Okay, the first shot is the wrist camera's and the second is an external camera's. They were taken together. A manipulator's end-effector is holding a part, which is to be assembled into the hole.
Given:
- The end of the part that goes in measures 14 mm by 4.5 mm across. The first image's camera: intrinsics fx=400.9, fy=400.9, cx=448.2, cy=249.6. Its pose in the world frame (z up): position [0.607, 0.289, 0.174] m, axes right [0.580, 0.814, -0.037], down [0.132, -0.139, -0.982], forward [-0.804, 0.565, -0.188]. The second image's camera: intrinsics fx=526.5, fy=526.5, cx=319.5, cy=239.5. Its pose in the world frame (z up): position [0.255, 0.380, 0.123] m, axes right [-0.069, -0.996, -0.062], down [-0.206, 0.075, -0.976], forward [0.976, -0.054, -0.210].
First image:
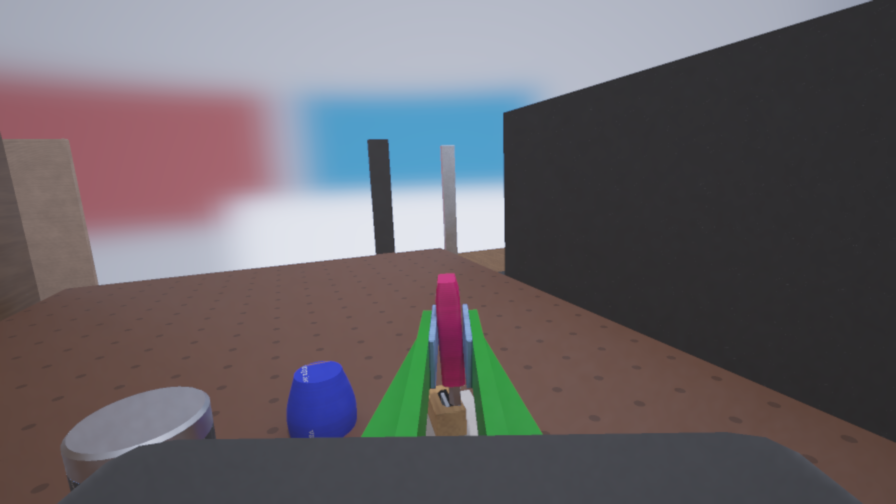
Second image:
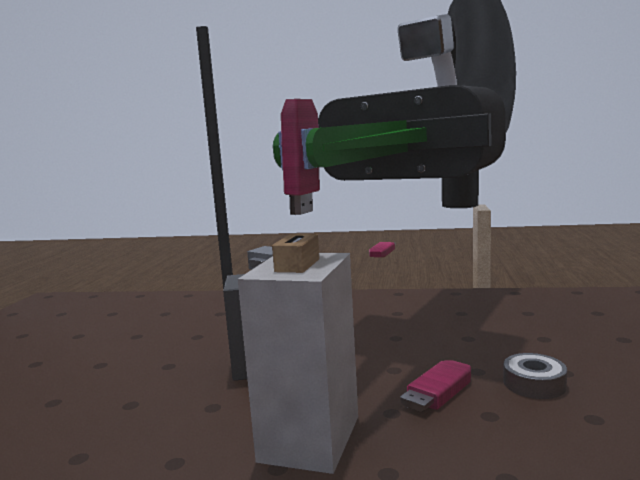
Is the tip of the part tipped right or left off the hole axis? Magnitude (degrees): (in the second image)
2° left

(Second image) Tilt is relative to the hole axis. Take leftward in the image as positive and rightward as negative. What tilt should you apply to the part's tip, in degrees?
-2°

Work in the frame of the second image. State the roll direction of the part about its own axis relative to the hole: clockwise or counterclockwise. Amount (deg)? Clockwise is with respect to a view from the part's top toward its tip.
14° clockwise

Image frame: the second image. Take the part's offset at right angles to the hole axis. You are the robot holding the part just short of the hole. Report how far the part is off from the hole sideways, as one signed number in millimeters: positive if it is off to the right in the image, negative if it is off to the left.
+4.0 mm

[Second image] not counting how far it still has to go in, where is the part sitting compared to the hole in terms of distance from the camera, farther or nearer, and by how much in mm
farther, 13.9 mm
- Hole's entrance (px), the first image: (445, 398)
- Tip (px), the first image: (455, 396)
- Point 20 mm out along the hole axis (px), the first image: (443, 355)
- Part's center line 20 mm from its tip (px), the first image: (451, 349)
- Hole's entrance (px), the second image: (295, 239)
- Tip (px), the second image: (303, 212)
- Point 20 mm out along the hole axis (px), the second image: (292, 192)
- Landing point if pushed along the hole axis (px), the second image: (304, 232)
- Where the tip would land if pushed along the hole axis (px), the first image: (456, 416)
